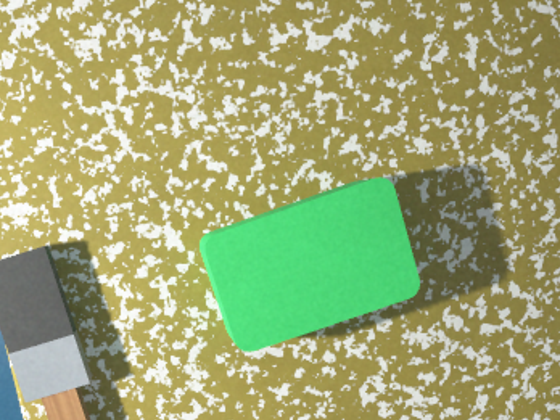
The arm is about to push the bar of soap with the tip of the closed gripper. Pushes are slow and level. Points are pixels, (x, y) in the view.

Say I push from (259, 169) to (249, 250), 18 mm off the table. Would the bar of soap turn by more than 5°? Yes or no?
Yes

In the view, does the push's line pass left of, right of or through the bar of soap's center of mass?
Left of it

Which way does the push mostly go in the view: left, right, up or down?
down
